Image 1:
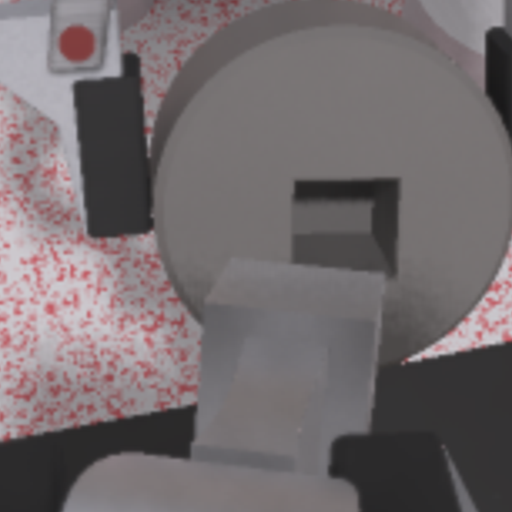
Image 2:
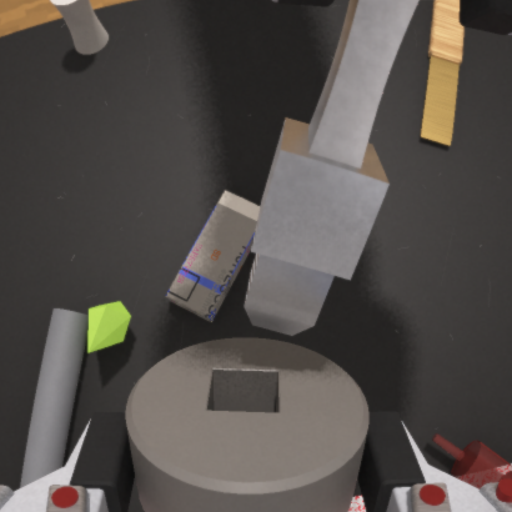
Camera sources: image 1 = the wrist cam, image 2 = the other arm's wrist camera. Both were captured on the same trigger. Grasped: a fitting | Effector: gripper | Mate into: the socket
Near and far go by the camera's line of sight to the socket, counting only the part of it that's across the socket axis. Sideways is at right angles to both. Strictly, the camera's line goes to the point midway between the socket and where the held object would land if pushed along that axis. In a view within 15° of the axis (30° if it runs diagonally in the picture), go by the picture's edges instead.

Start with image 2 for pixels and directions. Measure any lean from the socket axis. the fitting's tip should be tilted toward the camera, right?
yes
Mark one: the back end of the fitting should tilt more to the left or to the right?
left
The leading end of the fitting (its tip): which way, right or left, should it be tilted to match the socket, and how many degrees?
Right, 13.6°
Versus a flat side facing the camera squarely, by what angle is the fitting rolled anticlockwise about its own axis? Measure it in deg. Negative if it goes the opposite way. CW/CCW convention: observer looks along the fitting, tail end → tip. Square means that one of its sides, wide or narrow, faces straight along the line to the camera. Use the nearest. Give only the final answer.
7.3
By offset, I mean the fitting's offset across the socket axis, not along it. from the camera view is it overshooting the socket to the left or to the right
to the right
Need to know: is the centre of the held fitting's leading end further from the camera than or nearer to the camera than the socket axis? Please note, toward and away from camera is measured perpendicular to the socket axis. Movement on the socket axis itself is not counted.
further
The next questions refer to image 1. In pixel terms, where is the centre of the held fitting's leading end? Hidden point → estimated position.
(317, 314)
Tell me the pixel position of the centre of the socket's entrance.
(346, 231)
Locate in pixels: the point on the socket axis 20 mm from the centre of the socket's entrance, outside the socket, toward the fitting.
(374, 292)
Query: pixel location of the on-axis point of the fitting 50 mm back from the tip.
(256, 486)
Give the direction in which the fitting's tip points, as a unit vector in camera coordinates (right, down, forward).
[0.23, -0.26, 0.94]
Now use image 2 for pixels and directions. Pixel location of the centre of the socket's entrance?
(244, 389)
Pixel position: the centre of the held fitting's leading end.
(273, 318)
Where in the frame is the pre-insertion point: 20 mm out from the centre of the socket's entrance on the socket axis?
(245, 294)
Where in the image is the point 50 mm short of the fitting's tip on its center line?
(363, 52)
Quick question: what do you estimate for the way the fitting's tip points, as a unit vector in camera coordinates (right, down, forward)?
[-0.23, 0.74, 0.64]
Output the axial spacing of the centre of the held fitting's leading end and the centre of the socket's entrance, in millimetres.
12.2 mm
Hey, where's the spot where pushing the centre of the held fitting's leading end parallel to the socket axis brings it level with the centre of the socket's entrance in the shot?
(271, 372)
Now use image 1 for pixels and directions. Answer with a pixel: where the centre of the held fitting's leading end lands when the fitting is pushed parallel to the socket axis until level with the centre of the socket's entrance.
(303, 276)
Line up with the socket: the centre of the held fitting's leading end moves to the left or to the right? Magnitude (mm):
right, 6.9 mm
